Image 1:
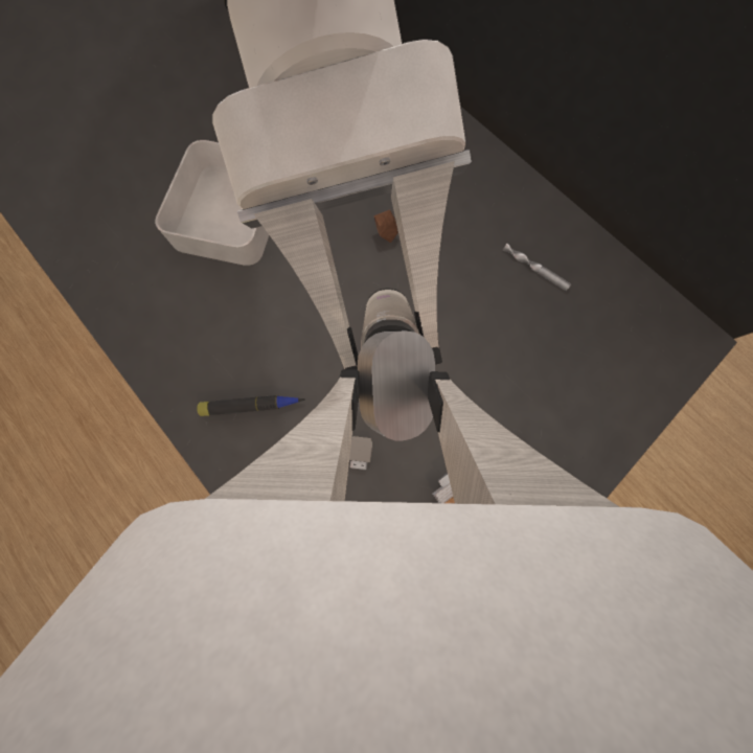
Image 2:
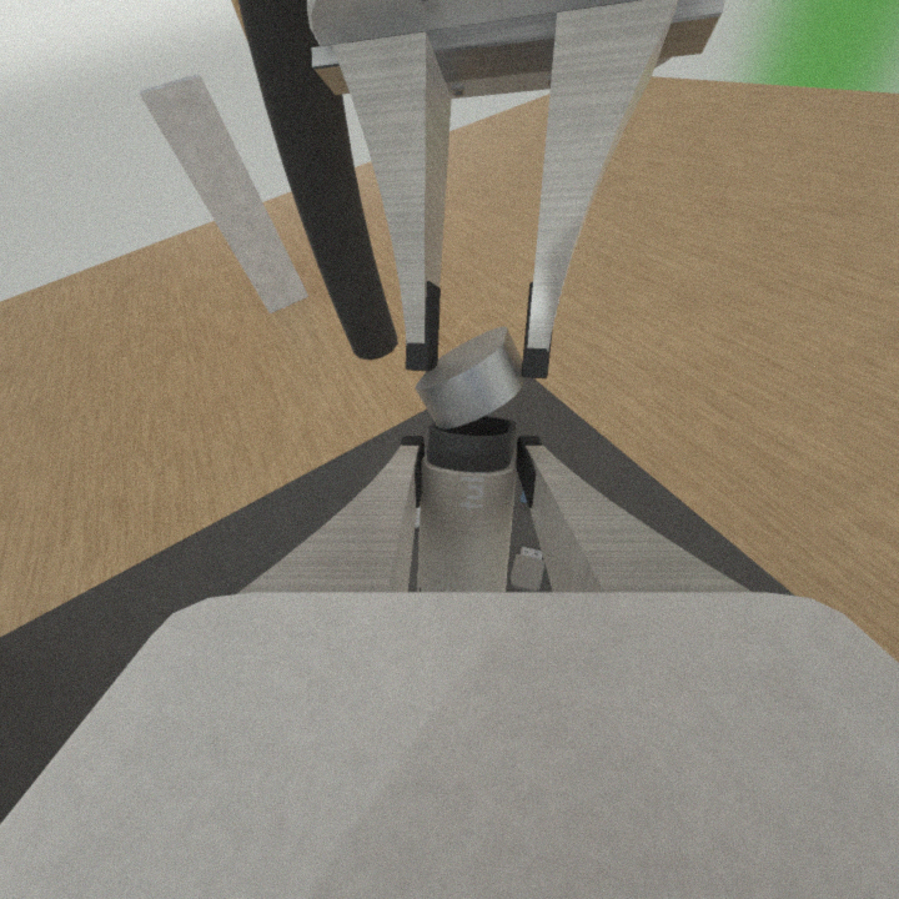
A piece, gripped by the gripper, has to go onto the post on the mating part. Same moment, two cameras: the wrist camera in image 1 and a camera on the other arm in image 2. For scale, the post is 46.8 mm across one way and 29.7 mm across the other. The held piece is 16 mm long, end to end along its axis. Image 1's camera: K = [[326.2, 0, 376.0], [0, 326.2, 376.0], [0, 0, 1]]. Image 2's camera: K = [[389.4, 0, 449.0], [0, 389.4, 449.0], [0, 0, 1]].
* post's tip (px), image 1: (391, 367)
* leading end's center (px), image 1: (388, 382)
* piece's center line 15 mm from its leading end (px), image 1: (404, 386)
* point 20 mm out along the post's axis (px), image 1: (392, 384)
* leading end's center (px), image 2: (481, 392)
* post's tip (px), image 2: (474, 424)
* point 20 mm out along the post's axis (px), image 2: (478, 370)
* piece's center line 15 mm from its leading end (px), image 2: (463, 357)
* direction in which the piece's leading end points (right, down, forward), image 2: [0.47, 0.81, 0.36]
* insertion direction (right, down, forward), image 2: [-0.05, 0.97, 0.24]
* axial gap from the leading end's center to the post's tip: 11.7 mm
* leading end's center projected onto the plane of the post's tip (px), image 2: (479, 423)
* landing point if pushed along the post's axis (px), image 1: (388, 373)
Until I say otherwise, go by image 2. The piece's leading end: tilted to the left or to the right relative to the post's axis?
right
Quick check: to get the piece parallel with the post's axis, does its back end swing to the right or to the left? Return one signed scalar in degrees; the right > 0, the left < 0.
30
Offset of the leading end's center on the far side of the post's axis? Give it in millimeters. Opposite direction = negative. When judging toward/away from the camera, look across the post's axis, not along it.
2.8
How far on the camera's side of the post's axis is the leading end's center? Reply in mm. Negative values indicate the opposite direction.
-2.8
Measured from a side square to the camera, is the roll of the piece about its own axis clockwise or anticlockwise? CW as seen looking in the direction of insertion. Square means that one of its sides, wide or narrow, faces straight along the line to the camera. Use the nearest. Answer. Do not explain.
clockwise
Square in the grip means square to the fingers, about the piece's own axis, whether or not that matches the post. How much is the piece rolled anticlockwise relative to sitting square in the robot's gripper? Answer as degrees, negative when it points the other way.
4
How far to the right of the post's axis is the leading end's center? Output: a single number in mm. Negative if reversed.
1.9
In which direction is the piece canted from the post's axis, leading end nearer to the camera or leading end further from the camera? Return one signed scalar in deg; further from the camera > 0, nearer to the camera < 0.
13
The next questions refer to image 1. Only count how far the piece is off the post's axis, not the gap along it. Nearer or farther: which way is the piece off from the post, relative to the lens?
Farther
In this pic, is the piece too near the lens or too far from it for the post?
Too far
